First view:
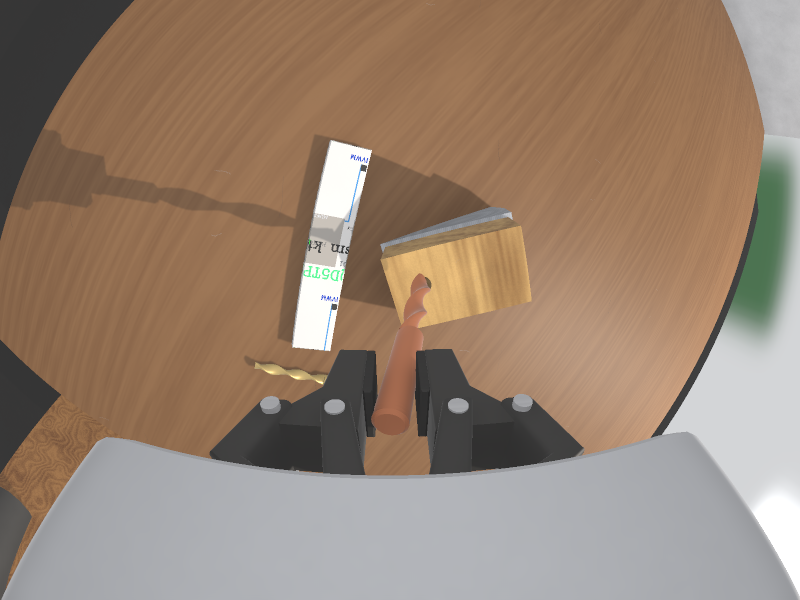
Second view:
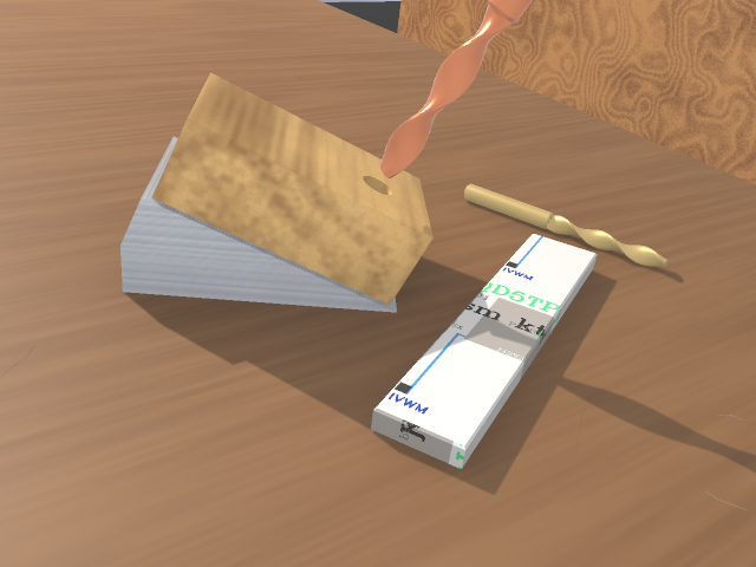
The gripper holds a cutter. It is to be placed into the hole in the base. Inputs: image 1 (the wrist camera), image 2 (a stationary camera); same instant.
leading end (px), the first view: (422, 281)
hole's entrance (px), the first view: (422, 285)
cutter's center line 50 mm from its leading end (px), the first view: (411, 329)
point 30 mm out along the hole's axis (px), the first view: (422, 309)
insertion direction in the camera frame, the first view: [0.05, -0.41, 0.91]
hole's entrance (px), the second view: (377, 185)
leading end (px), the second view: (386, 170)
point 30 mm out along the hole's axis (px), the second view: (427, 101)
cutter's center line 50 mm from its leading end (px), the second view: (489, 28)
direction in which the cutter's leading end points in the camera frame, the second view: [-0.56, 0.72, 0.41]
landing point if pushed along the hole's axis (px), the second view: (375, 189)
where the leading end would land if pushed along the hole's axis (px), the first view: (422, 277)

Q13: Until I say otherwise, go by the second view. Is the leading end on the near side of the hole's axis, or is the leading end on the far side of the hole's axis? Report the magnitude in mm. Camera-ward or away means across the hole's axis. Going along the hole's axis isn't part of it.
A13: near side, 4.5 mm

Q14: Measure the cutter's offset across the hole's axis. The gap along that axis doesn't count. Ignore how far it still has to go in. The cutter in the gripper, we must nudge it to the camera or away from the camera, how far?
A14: Away from the camera, 4.5 mm.

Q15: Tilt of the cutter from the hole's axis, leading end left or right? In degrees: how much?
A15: left, 5°

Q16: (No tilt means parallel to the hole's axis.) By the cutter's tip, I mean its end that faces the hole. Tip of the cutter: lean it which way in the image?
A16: Right
